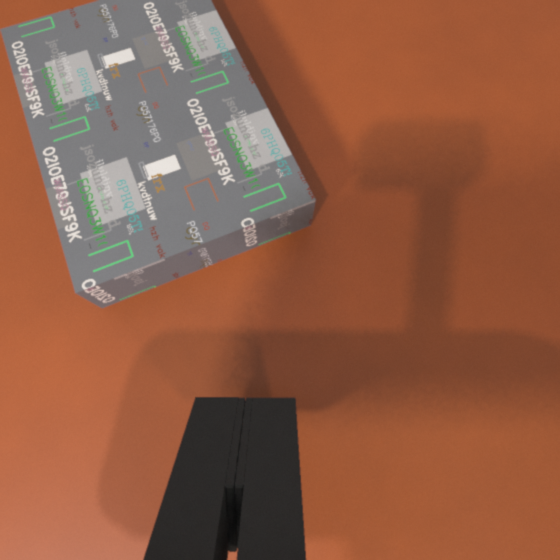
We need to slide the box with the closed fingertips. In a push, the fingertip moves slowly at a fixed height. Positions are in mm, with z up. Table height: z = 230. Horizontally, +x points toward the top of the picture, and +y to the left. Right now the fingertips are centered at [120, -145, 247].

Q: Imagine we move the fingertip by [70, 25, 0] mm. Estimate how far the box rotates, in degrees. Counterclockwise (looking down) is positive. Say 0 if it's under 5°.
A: 0

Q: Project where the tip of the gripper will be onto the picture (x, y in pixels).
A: [182, 223]
